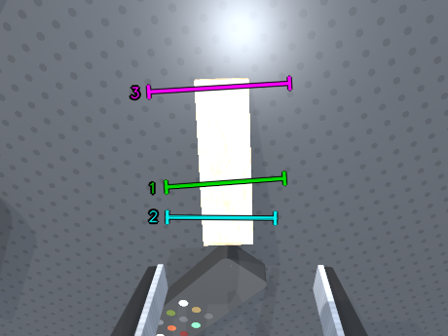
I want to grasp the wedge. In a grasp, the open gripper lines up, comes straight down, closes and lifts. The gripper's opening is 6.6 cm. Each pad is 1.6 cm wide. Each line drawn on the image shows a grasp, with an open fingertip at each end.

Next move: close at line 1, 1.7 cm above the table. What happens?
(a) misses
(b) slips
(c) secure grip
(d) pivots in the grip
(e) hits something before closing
c
